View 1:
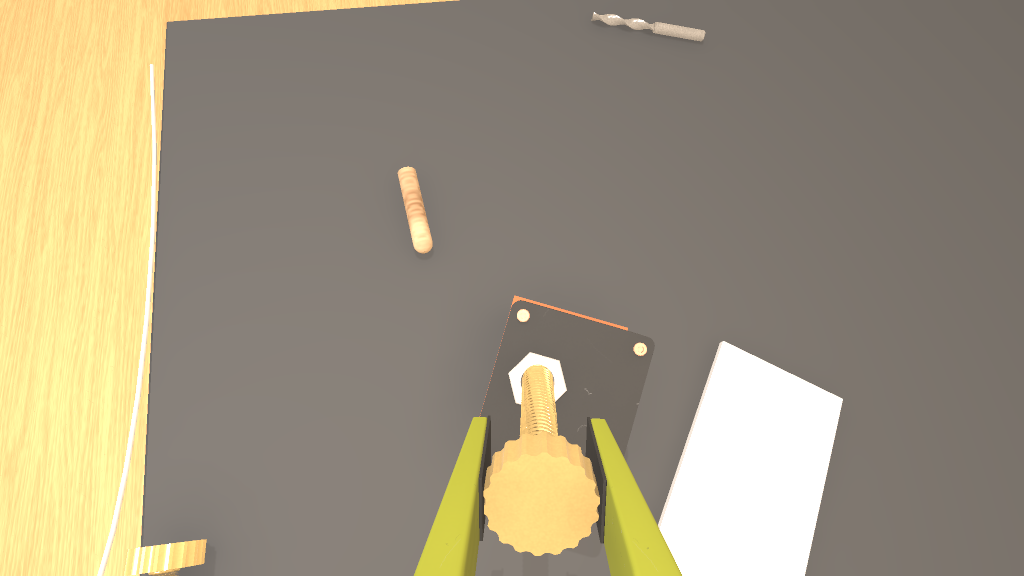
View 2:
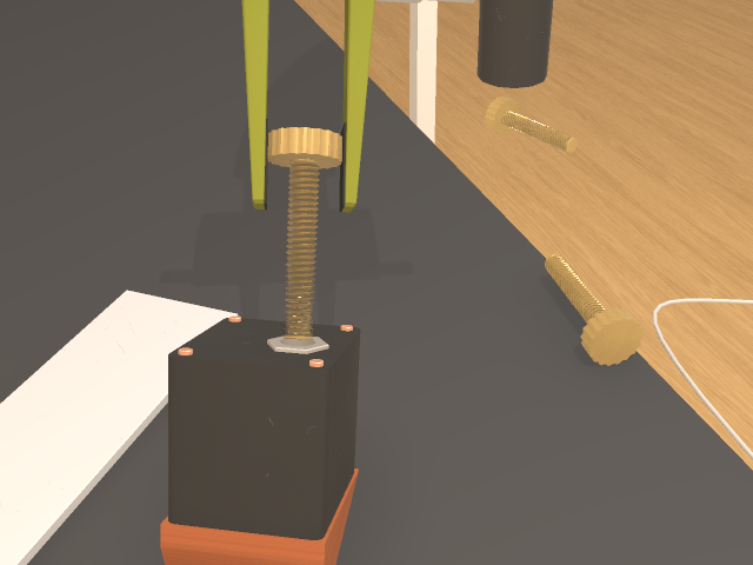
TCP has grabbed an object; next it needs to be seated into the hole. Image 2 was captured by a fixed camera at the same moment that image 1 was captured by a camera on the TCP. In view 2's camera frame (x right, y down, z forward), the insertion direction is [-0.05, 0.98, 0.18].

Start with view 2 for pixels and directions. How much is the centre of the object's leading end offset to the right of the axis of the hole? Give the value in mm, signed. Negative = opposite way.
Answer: 0
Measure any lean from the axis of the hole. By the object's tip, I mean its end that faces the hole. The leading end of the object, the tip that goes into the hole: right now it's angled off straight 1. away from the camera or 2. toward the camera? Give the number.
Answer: 2
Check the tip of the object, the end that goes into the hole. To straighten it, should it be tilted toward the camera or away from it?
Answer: Away from it
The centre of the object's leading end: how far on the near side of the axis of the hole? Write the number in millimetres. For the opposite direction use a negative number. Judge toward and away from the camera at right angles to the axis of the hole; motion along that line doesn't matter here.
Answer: 2
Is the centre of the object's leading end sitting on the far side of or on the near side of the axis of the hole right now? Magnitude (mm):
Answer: Near side, 2 mm
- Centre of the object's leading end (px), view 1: [537, 377]
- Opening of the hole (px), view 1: [537, 382]
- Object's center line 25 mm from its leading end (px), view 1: [538, 407]
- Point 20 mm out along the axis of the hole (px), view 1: [539, 391]
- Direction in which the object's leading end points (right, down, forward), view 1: [0.04, -0.23, 0.97]
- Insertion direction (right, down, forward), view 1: [0.02, 0.02, 1.00]
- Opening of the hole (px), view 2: [297, 341]
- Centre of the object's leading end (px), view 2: [298, 339]
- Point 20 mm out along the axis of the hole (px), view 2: [299, 290]
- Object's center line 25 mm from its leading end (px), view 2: [300, 273]
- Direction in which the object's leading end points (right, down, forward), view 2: [-0.03, 1.00, -0.07]
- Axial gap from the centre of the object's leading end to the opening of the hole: 1 mm
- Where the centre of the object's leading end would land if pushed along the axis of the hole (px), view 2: [298, 343]
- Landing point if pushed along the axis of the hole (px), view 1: [537, 377]
